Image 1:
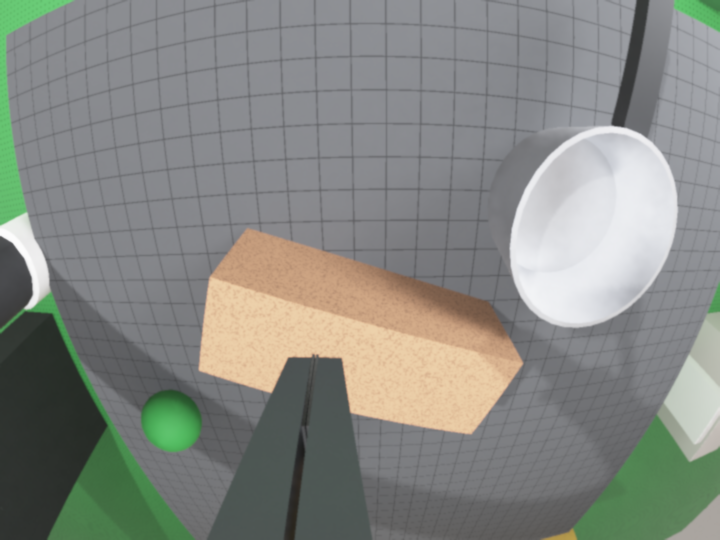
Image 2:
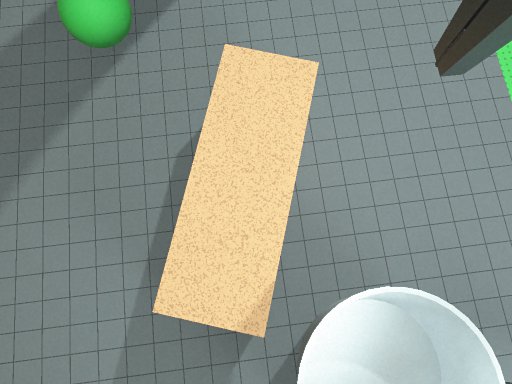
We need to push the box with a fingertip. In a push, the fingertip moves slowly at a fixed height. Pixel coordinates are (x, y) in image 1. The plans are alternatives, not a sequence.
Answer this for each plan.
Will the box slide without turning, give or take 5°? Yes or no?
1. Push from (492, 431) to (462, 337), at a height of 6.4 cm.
No
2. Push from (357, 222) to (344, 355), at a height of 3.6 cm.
No
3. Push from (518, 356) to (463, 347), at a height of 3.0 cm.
Yes
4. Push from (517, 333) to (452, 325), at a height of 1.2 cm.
Yes
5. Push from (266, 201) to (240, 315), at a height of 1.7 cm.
No
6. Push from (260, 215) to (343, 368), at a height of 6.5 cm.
No
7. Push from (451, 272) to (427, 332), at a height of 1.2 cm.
No
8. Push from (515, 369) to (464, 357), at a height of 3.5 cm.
Yes
